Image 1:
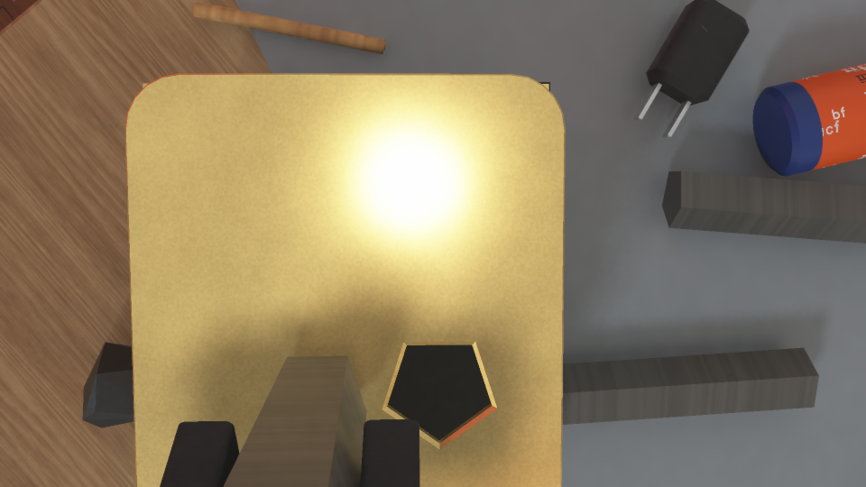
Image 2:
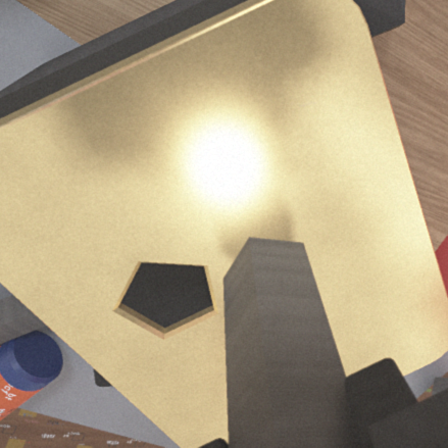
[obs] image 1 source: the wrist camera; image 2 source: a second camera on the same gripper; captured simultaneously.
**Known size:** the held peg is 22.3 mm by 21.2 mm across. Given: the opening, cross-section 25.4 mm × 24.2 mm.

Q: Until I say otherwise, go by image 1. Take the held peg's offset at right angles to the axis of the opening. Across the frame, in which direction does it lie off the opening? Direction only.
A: left

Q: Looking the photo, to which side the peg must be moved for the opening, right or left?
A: Right

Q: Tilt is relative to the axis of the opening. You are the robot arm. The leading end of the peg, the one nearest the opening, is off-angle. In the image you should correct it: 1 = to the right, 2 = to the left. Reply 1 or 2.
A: 1

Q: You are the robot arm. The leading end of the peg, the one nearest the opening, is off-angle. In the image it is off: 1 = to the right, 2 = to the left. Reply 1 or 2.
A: 2

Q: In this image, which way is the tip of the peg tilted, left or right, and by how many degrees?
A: Left, 3 degrees
